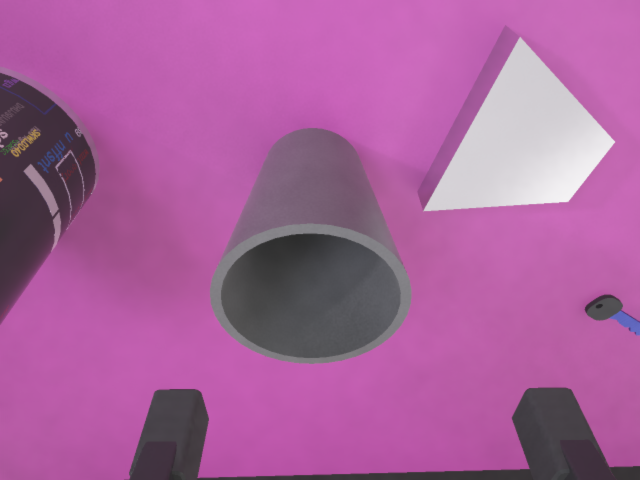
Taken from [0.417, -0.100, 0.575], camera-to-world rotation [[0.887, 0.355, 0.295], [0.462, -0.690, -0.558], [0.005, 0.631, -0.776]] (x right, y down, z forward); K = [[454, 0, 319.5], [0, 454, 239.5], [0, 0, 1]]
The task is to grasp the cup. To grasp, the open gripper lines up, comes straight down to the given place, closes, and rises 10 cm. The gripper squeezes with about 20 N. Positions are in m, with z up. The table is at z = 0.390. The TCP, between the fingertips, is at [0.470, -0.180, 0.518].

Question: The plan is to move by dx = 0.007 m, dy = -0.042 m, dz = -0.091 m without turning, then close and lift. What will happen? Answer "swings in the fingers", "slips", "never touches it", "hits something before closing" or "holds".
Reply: holds

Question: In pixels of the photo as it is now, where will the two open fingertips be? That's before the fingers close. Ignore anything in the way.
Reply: [228, 266] and [391, 265]
